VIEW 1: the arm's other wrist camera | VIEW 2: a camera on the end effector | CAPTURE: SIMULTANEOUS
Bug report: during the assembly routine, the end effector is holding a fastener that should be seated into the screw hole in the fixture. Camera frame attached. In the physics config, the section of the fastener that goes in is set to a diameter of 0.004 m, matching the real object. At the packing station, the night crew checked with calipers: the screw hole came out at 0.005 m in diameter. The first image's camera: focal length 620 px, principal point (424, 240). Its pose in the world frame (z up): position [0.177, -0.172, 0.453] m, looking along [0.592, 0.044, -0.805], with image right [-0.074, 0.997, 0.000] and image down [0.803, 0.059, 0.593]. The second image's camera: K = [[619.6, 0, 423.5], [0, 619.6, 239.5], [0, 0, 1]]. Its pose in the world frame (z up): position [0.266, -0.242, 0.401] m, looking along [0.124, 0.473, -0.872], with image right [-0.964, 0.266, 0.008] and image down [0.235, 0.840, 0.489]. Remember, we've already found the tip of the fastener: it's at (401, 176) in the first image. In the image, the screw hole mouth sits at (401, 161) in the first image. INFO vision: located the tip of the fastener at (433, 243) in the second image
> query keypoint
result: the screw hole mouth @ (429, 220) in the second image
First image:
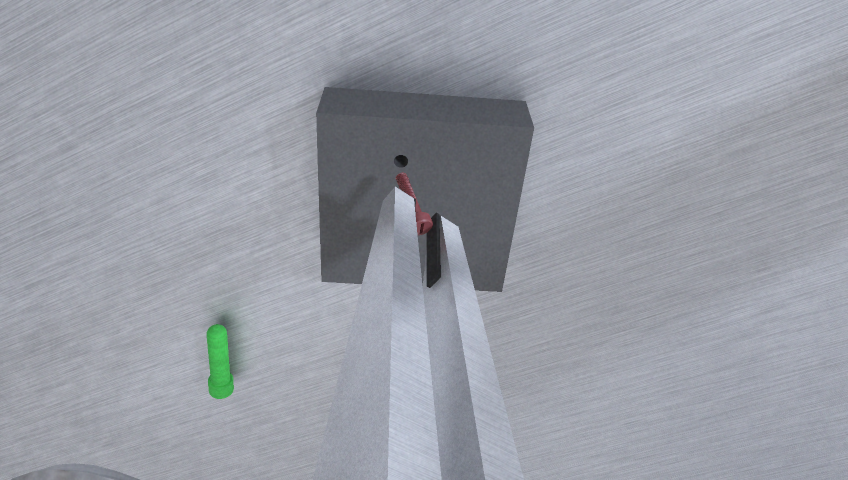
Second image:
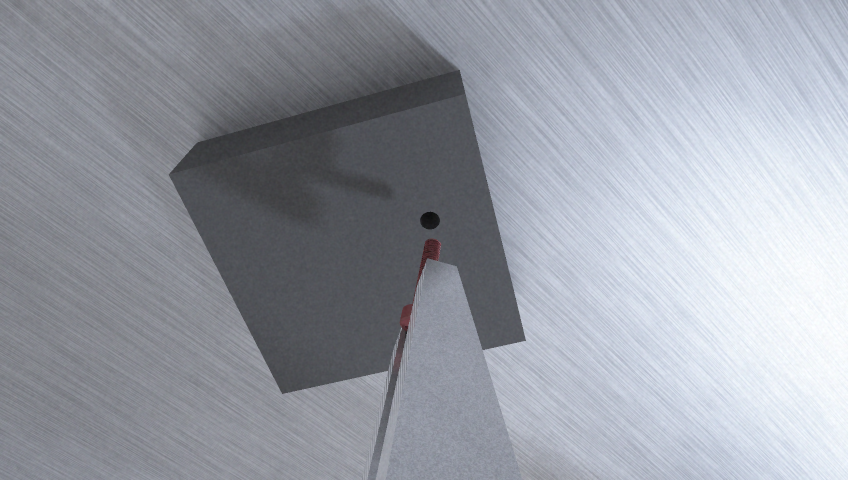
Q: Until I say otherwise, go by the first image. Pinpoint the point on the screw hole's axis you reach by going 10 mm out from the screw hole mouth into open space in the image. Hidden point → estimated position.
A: (400, 176)
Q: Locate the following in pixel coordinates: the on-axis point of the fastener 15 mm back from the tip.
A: (414, 210)
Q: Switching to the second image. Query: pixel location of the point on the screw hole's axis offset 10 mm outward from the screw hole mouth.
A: (430, 240)
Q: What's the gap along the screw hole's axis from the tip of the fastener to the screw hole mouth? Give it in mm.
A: 11 mm
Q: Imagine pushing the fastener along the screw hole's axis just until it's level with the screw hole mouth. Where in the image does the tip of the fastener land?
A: (432, 221)
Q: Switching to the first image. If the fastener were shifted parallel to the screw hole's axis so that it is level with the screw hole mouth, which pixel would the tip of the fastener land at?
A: (402, 160)
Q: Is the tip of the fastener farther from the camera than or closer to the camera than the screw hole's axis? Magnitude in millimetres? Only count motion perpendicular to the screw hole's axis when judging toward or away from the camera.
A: 1 mm closer
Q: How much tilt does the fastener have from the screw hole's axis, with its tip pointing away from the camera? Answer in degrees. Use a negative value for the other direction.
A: -16
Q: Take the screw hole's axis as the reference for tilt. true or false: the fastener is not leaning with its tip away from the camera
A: true
